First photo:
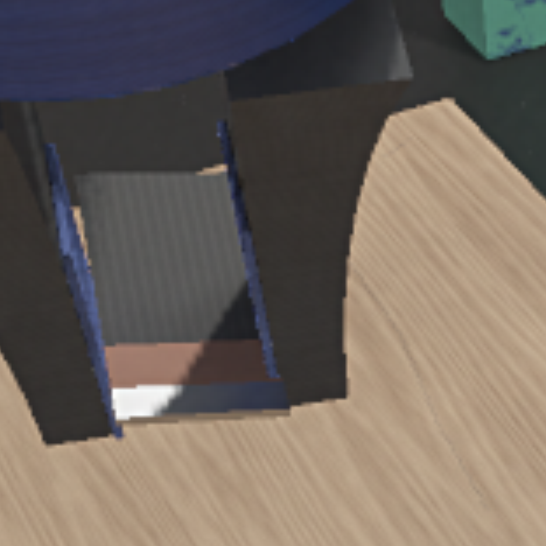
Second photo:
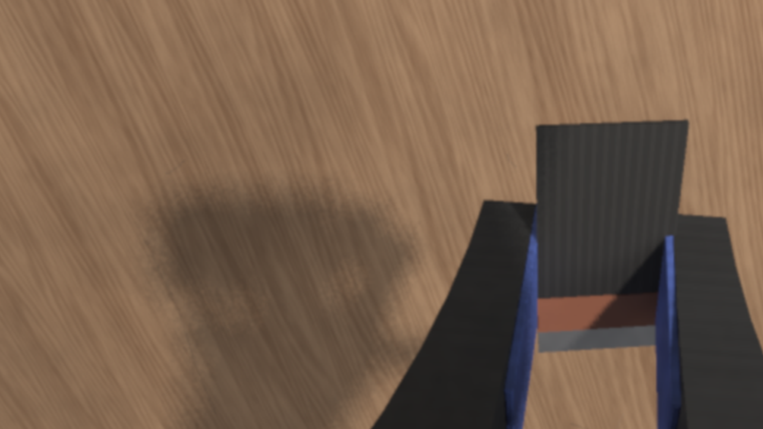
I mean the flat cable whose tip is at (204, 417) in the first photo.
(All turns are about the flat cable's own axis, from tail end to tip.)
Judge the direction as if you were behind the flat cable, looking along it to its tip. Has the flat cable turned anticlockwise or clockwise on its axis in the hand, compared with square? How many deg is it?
anticlockwise, 9°
